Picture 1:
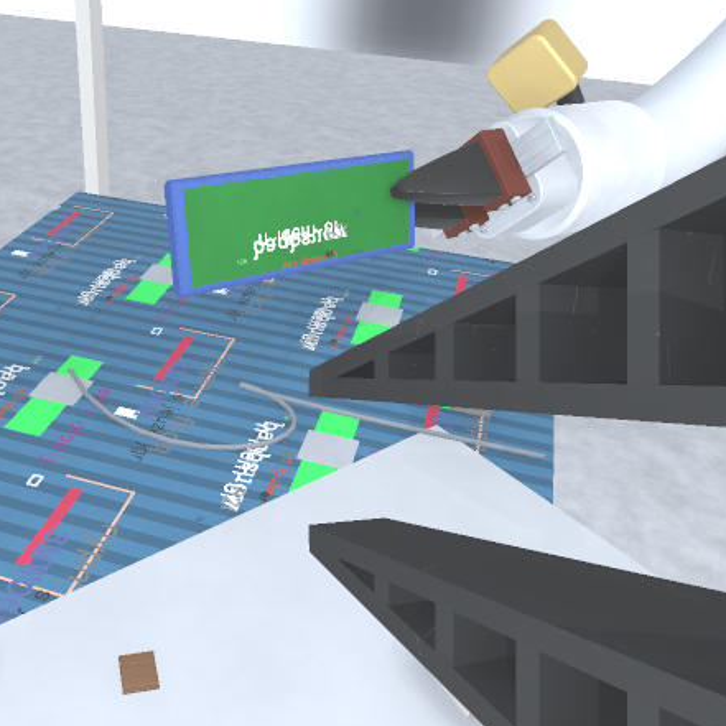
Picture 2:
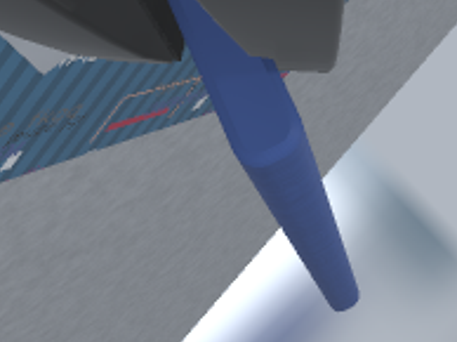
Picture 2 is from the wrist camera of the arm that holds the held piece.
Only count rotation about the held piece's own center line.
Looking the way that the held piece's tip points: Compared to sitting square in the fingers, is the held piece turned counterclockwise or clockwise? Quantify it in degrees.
counterclockwise, 31°

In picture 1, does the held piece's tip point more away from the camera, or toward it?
toward

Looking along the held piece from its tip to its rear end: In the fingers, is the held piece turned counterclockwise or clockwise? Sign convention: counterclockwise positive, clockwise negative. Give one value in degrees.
-31

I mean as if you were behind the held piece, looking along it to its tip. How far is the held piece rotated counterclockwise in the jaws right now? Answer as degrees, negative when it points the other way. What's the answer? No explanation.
31

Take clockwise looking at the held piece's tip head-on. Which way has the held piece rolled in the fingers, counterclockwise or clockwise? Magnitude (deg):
clockwise, 31°
